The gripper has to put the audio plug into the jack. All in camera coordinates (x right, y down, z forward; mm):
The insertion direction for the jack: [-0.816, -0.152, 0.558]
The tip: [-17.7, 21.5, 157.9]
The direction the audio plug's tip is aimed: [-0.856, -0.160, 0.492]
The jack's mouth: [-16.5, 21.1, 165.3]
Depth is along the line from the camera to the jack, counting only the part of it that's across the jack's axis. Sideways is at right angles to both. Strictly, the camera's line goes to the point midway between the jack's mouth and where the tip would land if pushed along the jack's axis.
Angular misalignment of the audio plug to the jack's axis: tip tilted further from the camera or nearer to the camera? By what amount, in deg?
4° nearer

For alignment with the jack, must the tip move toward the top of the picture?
yes

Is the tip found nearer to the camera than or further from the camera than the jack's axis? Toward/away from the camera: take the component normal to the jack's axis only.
nearer
